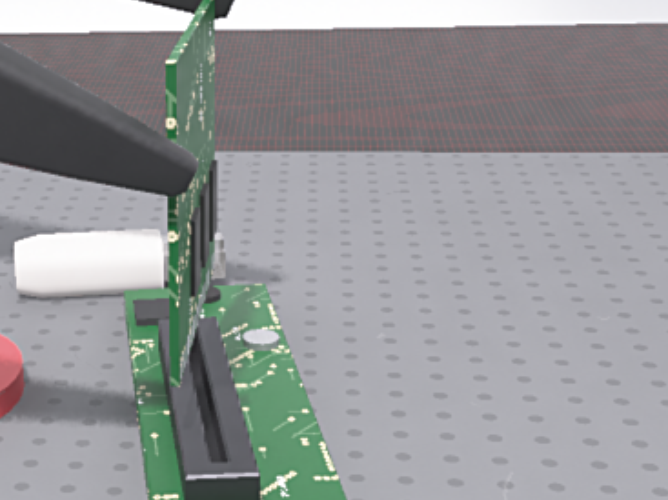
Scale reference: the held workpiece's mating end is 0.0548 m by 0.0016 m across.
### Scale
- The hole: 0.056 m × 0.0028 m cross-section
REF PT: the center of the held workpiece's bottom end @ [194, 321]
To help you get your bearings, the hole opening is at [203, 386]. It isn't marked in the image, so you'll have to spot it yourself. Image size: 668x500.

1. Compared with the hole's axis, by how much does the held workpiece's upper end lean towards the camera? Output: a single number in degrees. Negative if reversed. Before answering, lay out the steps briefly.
If it were straight, the held workpiece would be seen about 66° from end-on
It's seen about 66° from end-on
Its upper end leans 66 - 66 = 0°
Answer: 0
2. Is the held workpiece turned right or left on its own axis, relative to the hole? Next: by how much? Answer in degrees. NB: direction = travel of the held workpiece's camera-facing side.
12° left
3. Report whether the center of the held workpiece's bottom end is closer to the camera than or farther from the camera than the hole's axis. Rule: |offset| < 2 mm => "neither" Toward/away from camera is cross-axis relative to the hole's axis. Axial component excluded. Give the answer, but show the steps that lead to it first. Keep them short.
Lower end at [194, 321], hole at [203, 386]
Gap along the axis ≈ 11.6 mm
Pushed straight in, it lands at [194, 377]
Its miss has a component of 9.4 px farther from the camera
Scale that way ≈ 2.36 px/mm
Offset = 9.4 / 2.36 = 4.0 mm
Answer: Farther
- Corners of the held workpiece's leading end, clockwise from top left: [206, 268], [213, 268], [180, 385], [170, 384]
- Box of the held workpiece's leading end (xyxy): [170, 268, 213, 385]
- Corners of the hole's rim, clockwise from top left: [182, 326], [196, 326], [228, 460], [211, 461]
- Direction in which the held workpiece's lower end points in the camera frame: [0.05, 0.90, 0.43]
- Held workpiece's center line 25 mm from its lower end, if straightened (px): [193, 193]
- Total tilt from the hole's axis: 0°
